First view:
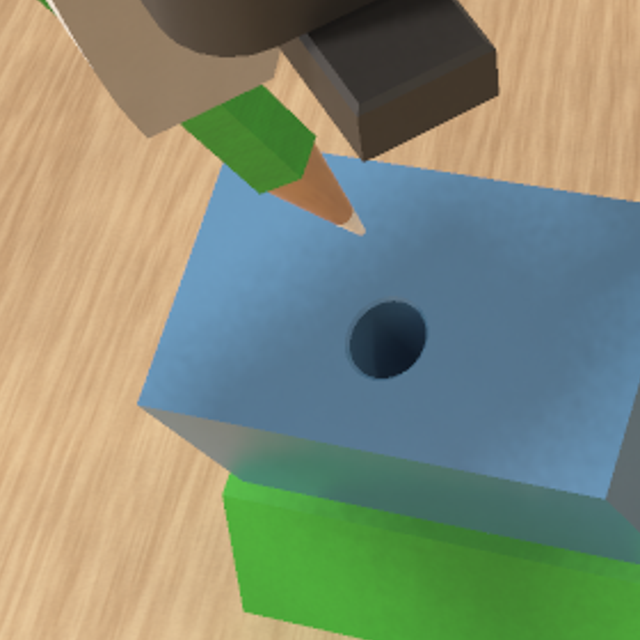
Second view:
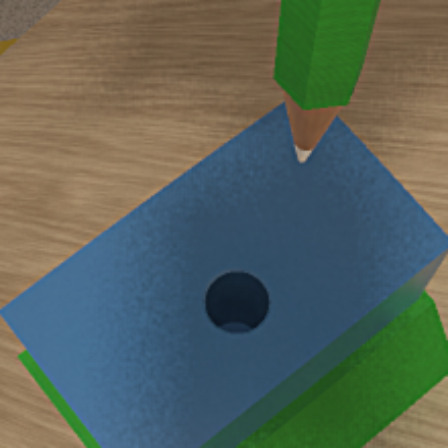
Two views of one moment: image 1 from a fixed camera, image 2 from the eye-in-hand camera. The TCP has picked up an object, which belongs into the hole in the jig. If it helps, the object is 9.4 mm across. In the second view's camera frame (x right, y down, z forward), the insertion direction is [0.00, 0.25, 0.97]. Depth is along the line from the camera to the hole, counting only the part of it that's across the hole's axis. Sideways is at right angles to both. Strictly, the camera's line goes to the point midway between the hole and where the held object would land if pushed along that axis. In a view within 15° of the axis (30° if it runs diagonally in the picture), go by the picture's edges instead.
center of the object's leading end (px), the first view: (361, 231)
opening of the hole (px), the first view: (386, 338)
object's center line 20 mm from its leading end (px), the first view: (281, 158)
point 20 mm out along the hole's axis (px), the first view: (319, 276)
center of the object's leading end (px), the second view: (302, 158)
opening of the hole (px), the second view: (237, 301)
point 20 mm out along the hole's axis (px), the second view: (239, 257)
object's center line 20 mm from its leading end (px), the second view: (316, 81)
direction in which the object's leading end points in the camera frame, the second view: [0.00, 0.23, 0.97]
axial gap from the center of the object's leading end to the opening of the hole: 33.7 mm
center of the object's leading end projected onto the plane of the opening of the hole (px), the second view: (285, 251)
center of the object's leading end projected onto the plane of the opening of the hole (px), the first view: (471, 340)
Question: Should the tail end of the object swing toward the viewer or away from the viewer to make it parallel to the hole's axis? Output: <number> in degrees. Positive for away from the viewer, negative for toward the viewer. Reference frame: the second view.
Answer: 1.3
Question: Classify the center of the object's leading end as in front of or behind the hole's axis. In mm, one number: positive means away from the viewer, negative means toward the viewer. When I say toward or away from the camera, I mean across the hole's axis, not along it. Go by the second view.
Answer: 8.9
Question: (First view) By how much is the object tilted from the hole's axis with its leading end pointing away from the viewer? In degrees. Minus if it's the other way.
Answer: -0.2
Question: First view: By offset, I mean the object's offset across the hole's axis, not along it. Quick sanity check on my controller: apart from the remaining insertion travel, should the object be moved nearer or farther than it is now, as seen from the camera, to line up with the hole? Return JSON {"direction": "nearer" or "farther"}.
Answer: {"direction": "farther"}
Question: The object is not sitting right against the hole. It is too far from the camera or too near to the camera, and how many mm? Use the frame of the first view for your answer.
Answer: Too near to the camera, by 8.7 mm.
